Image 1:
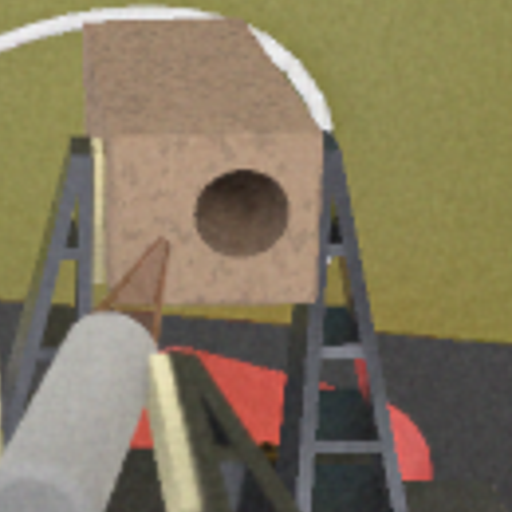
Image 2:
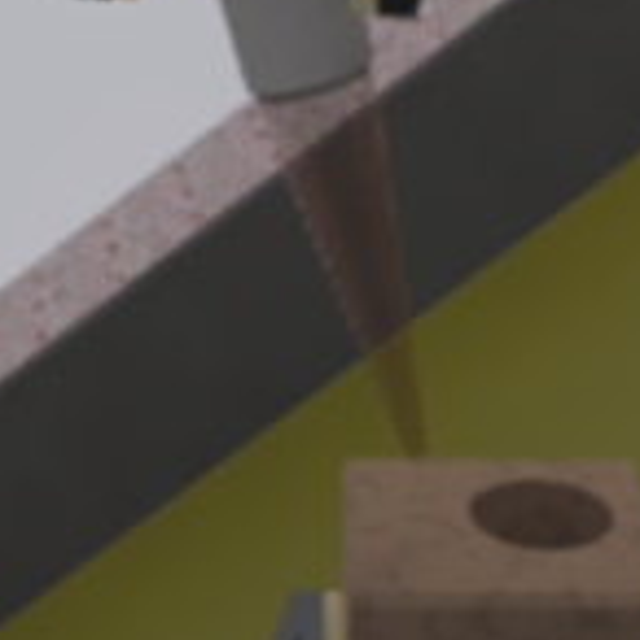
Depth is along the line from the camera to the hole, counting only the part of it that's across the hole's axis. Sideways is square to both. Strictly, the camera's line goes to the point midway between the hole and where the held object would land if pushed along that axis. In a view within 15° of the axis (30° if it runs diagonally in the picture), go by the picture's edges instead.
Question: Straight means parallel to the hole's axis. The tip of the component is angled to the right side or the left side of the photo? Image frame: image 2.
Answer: It is angled to the right side.
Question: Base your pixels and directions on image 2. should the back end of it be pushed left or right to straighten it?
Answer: right
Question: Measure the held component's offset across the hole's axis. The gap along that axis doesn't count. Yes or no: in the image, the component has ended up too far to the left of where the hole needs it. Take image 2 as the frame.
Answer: Yes
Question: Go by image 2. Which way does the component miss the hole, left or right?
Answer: left
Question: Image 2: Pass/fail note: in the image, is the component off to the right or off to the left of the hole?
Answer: Off to the left
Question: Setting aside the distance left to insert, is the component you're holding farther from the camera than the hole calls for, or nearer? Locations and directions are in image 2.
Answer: Nearer
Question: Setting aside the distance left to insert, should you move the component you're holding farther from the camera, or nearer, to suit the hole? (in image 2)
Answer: Farther
